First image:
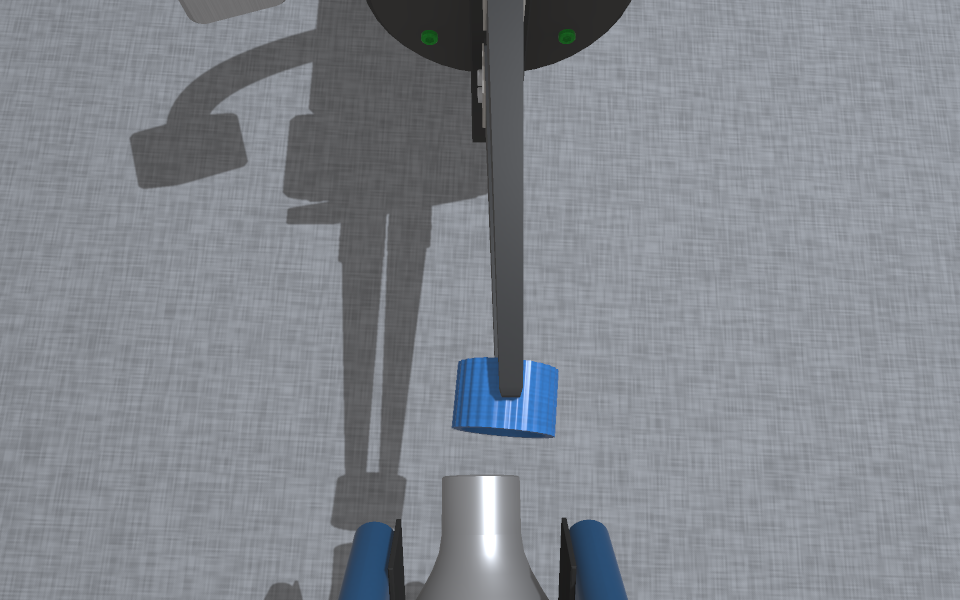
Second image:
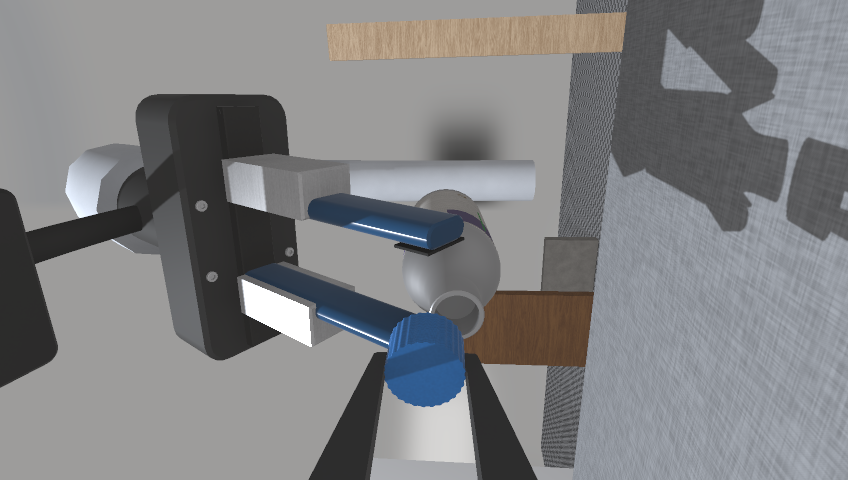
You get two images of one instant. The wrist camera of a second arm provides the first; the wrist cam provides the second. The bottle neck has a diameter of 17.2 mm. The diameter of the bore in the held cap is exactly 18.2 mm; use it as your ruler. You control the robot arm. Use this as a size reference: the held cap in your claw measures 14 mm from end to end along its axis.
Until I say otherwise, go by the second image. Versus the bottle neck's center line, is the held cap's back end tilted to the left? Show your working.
Leading end at [426, 343]
10 mm back along its center line: [425, 366]
If it were straight, that would be at [426, 363]
The difference has a component of 1.5 px to the left
At about 3.64 px/mm, that's 1.5 / 3.64 = 0.4 mm
Its back end leans asin(0.4 / 10) = 2° that way, so its leading end points to the right
Answer: yes
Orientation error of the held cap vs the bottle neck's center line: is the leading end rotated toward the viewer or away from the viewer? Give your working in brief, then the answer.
Leading end at [426, 343]
10 mm back along its center line: [425, 366]
If it were straight, that would be at [426, 363]
The difference has a component of 3.0 px away from the viewer
At about 3.15 px/mm, that's 3.0 / 3.15 = 1.0 mm
Its back end leans asin(1.0 / 10) = 6° that way, so its leading end points toward the viewer
Answer: toward
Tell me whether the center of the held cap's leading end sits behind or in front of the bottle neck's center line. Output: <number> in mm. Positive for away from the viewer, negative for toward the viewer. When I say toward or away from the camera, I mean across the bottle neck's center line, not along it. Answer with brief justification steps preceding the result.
The second image: leading end at [426, 343], bottle neck at [456, 316]
The first image: leading end at [503, 432], bottle neck at [480, 476]
Let g be the gap along the axis, d the offset away from the second image's camera, and s the offset to the right in the second image
s ≈ -9.6 mm
In the second image it looks 7.0 mm out along the axis: 0.47 g + 0.88 d + 0.06 s = 7.0
In the first image it looks 8.9 mm out along the axis: 1.0 g - 0.05 s = 8.9
Solving: g = 8.4 mm, d = 4.1 mm
Answer: +4.1
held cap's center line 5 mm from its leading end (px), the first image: [504, 408]
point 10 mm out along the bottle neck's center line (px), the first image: [480, 430]
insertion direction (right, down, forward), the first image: [0.01, 0.95, -0.30]
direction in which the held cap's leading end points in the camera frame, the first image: [-0.09, 0.96, -0.27]
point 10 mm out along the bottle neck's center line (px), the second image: [459, 332]
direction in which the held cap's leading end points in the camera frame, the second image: [0.05, -0.40, 0.91]
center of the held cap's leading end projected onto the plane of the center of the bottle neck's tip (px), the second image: [426, 329]
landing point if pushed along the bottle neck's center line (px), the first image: [503, 474]
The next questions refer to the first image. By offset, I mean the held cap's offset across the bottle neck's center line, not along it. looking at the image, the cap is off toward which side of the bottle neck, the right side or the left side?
the right side
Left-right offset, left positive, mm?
-4.9 mm
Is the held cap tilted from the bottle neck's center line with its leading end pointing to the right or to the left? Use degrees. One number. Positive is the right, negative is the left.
-6
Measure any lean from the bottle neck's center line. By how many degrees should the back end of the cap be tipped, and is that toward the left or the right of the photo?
6°, toward the left.
